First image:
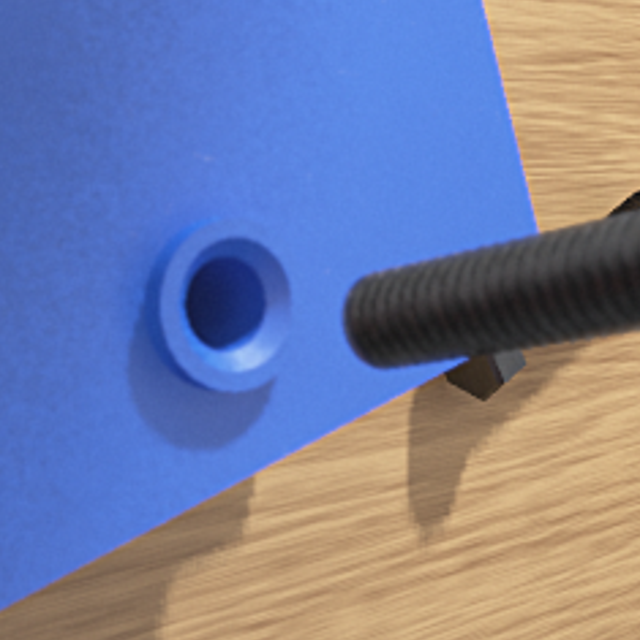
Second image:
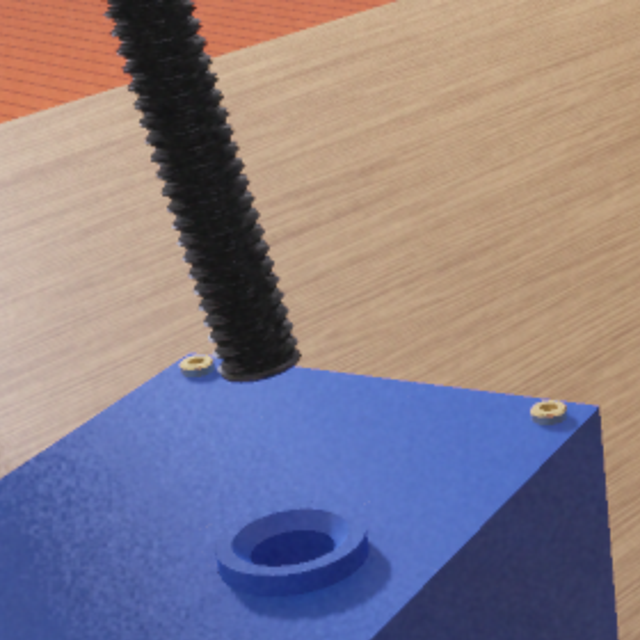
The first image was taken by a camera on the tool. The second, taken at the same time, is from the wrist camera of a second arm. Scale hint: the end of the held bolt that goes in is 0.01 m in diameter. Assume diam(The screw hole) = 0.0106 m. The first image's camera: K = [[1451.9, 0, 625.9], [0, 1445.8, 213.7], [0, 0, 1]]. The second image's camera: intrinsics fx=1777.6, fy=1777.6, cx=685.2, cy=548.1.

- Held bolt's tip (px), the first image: (380, 321)
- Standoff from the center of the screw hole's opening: 24.1 mm
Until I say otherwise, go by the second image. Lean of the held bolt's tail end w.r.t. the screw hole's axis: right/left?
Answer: Left
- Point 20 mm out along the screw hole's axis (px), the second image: (263, 392)
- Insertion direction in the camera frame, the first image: [-0.77, 0.05, 0.63]
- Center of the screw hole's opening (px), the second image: (290, 536)
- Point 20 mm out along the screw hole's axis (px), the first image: (358, 302)
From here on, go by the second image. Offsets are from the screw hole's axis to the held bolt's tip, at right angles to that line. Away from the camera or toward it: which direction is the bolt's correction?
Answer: Away from the camera.
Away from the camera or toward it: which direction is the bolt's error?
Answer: Toward the camera.
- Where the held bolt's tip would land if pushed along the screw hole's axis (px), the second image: (294, 543)
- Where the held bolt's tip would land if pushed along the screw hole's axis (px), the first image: (231, 321)
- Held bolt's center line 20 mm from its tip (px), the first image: (520, 294)
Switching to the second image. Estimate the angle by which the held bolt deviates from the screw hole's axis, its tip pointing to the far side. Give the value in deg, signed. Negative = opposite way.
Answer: -4
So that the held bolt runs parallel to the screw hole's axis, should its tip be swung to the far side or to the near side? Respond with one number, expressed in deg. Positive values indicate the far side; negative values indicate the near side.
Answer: 4
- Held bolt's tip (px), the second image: (262, 367)
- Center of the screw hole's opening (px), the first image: (237, 303)
